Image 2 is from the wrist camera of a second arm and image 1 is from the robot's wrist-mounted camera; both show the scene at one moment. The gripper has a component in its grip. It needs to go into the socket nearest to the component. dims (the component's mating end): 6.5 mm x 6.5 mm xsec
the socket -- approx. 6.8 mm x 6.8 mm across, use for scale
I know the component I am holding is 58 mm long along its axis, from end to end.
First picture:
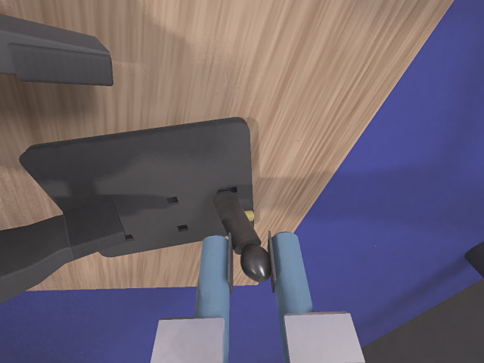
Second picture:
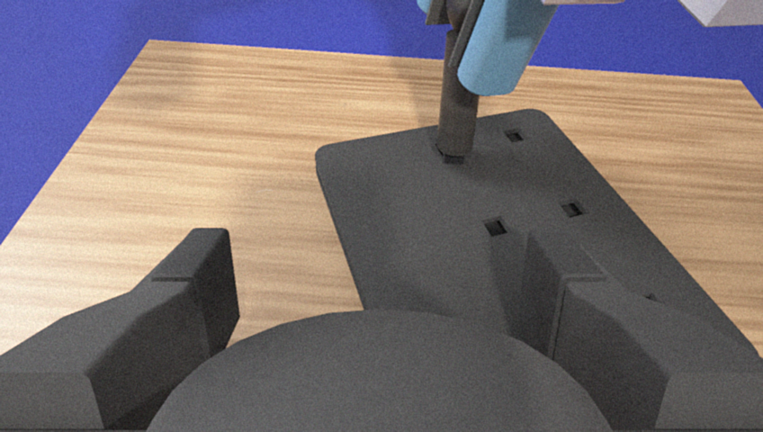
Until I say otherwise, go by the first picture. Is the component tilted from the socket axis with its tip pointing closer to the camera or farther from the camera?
closer
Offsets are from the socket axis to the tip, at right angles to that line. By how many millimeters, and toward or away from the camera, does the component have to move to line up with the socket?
1 mm away from the camera.
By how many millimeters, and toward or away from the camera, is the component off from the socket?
1 mm toward the camera.
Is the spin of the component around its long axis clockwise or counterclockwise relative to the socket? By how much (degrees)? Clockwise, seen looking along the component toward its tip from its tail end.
21° clockwise
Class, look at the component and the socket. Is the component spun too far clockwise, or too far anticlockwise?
clockwise
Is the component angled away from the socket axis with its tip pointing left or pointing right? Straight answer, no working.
left
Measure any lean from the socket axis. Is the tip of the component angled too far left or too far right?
Too far left
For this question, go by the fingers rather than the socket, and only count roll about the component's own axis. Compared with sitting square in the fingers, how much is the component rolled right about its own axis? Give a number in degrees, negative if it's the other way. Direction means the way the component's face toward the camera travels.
21
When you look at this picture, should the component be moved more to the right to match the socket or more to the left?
right
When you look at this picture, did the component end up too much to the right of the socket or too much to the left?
left
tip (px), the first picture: [221, 193]
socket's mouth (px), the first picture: [231, 191]
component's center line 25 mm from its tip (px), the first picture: [236, 223]
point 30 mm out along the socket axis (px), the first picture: [239, 229]
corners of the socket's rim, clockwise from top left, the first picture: [226, 188], [236, 186], [237, 194], [227, 196]
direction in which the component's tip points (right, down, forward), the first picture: [-0.39, -0.62, 0.68]
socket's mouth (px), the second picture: [447, 148]
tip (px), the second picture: [453, 158]
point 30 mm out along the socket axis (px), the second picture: [462, 72]
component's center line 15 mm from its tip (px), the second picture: [457, 117]
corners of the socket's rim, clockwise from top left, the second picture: [434, 143], [452, 140], [460, 152], [442, 156]
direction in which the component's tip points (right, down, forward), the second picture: [-0.01, 0.81, 0.58]
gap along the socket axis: 1 mm
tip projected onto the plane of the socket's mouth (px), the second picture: [452, 161]
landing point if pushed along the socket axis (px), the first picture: [221, 191]
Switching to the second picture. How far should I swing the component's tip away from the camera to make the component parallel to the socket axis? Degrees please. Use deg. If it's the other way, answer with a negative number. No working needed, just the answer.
12
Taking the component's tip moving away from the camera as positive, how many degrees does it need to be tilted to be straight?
12°
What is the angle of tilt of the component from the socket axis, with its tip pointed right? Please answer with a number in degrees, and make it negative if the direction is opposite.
5
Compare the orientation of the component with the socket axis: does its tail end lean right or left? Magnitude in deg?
5° left
